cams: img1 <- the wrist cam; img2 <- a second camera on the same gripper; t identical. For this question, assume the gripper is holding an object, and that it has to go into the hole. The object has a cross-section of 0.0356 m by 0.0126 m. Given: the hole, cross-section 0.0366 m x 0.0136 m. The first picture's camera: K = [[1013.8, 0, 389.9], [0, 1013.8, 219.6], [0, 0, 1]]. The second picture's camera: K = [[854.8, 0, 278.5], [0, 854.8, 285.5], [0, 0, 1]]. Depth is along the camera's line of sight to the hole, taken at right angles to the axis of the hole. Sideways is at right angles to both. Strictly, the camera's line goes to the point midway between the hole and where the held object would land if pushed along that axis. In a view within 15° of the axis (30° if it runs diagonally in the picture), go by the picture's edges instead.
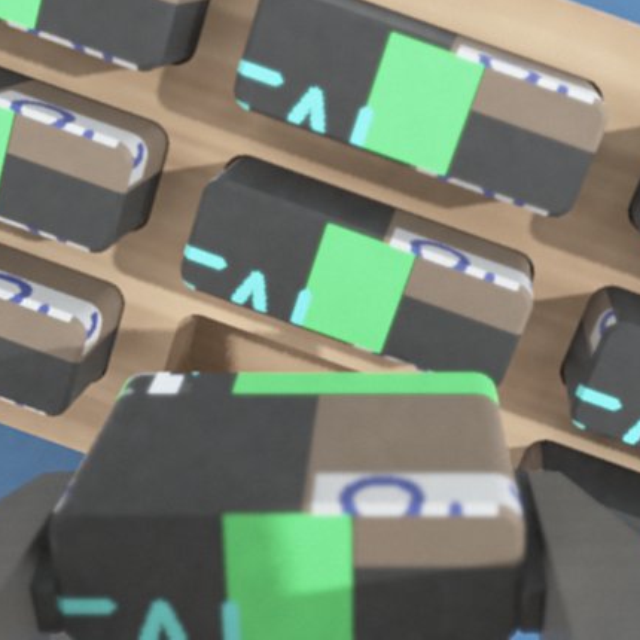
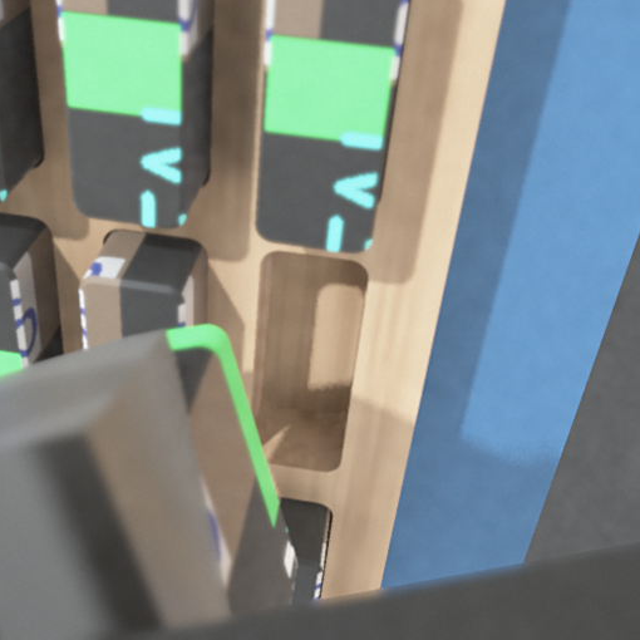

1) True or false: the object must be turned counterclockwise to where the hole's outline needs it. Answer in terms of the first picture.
False

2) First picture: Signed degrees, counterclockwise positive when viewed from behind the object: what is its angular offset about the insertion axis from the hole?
+19

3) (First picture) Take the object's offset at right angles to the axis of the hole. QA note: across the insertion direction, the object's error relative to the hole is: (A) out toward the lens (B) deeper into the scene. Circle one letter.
A

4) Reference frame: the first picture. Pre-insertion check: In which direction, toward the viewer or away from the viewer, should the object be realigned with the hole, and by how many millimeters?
Away from the viewer, 8.2 mm

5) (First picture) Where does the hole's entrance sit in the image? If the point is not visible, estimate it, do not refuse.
[313, 410]

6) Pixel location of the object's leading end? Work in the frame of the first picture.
[310, 428]

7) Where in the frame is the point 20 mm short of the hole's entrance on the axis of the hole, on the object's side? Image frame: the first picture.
[277, 499]

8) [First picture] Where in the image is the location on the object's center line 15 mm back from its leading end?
[297, 517]

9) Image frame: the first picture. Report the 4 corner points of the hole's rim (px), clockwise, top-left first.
[182, 307], [479, 414], [440, 510], [152, 407]

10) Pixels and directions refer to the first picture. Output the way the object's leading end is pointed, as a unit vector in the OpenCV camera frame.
[0.00, -0.30, 0.96]

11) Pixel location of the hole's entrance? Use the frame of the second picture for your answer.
[303, 370]

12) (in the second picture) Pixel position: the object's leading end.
[213, 460]

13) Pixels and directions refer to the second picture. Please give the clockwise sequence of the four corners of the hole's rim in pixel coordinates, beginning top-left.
[260, 247], [371, 262], [339, 474], [247, 460]

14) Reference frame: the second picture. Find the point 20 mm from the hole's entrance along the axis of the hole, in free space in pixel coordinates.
[281, 480]

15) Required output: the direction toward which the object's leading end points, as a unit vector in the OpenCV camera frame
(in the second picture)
[0.14, -0.45, 0.88]

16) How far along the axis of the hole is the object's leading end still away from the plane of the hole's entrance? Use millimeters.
19.3 mm

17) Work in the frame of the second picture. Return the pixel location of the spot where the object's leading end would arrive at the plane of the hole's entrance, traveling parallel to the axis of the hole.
[243, 357]

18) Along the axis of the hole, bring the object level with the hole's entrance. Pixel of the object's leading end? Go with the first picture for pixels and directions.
[340, 352]
